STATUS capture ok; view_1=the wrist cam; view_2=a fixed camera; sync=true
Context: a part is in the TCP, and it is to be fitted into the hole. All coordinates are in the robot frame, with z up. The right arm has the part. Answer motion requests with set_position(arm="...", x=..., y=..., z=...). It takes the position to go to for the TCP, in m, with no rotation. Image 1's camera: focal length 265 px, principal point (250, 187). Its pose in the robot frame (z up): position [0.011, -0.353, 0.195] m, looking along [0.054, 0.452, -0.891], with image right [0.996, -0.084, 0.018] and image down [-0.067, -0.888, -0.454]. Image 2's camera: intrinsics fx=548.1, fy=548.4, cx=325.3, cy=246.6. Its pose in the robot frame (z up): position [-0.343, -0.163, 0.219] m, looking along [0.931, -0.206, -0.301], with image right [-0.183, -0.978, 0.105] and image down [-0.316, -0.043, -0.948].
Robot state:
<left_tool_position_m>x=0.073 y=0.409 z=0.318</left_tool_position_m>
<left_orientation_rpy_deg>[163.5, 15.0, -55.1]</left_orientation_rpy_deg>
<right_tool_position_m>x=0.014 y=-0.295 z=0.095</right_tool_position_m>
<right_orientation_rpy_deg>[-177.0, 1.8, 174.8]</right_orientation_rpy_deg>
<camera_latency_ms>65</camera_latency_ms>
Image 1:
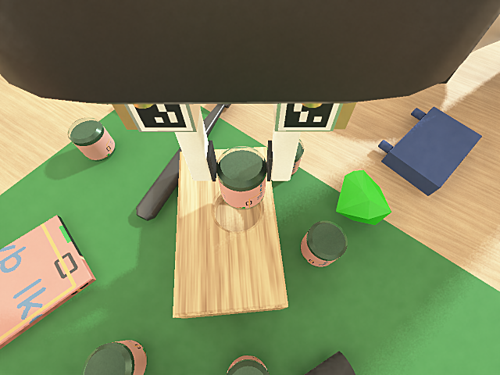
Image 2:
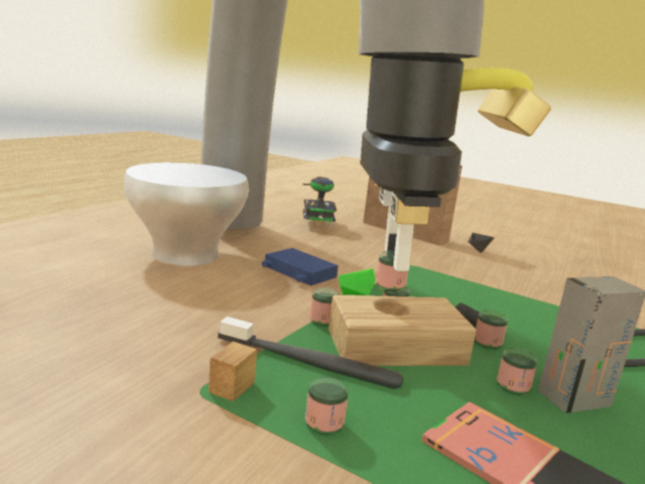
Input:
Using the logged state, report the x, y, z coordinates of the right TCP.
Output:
x=0.014 y=-0.295 z=0.095
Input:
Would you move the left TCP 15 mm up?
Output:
set_position(arm="left", x=0.073, y=0.409, z=0.333)
